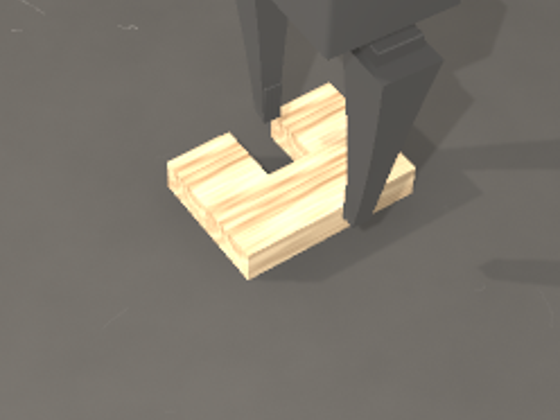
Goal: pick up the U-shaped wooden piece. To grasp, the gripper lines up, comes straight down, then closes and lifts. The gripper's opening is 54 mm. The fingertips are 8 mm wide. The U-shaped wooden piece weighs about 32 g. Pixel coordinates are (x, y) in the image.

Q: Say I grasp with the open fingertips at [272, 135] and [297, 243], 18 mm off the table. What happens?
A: The fingers miss it, and close on air.
